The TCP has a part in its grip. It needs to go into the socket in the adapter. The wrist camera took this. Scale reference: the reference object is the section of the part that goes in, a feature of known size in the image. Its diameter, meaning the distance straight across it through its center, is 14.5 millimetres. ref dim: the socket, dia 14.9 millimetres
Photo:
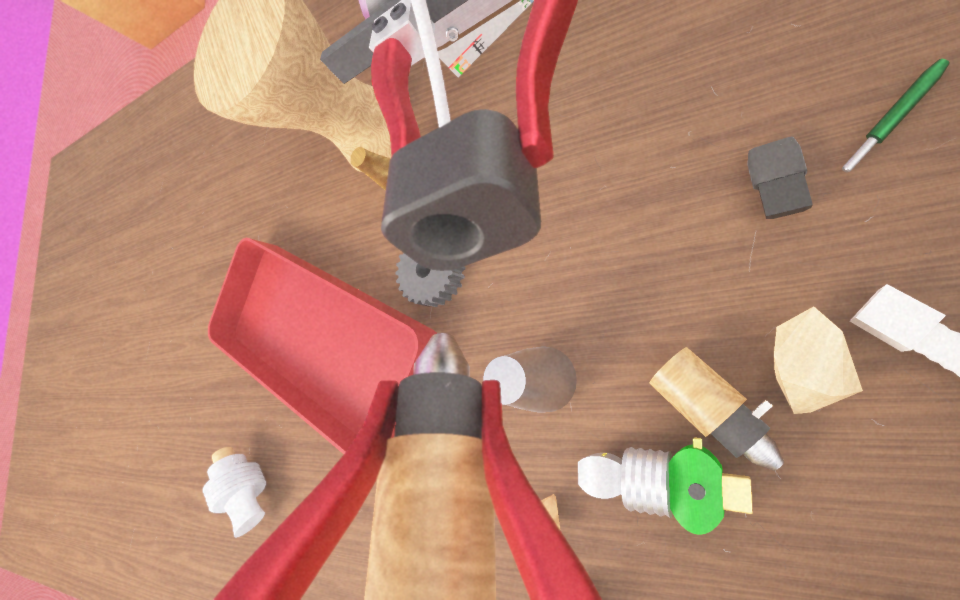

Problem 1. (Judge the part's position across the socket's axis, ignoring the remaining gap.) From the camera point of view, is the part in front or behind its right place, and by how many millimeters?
Behind, 34 mm
